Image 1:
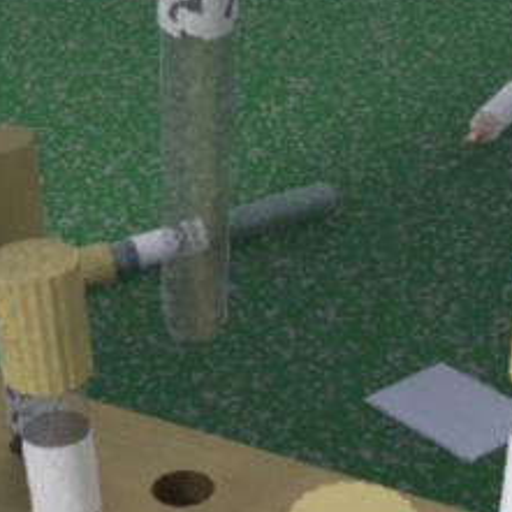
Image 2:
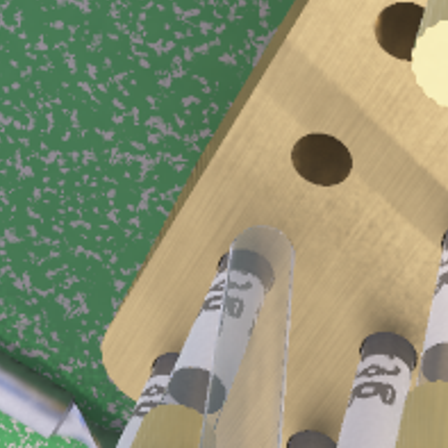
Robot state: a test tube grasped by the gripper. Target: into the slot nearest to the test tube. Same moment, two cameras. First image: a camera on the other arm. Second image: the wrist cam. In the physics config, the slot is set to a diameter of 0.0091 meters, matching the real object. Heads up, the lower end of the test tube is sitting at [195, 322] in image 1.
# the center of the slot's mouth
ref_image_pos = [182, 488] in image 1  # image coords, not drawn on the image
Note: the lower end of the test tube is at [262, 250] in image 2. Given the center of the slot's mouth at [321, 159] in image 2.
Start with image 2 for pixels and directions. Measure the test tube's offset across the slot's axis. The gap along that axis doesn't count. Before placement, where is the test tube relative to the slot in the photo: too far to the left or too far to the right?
It's too far to the left.
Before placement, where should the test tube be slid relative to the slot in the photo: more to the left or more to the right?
It should be slid more to the right.
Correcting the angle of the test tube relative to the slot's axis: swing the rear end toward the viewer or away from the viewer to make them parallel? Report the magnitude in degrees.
Away, 7°
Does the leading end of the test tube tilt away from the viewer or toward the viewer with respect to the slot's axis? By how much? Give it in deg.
Away, 7°
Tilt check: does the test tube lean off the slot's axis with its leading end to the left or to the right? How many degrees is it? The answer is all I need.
Left, 9°
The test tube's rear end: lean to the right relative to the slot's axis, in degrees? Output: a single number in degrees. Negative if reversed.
9
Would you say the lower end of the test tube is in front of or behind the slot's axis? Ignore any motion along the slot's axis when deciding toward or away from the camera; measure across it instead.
In front
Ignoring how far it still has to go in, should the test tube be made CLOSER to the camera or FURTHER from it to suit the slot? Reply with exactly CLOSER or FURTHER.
FURTHER
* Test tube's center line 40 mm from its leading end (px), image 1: [197, 23]
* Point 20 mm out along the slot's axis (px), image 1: [174, 363]
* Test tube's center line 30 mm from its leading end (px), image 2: [243, 423]
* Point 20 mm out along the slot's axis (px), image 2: [288, 247]
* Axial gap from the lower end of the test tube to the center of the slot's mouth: 25 mm
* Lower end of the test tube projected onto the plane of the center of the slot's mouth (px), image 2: [306, 141]
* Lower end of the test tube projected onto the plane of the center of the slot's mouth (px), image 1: [204, 479]
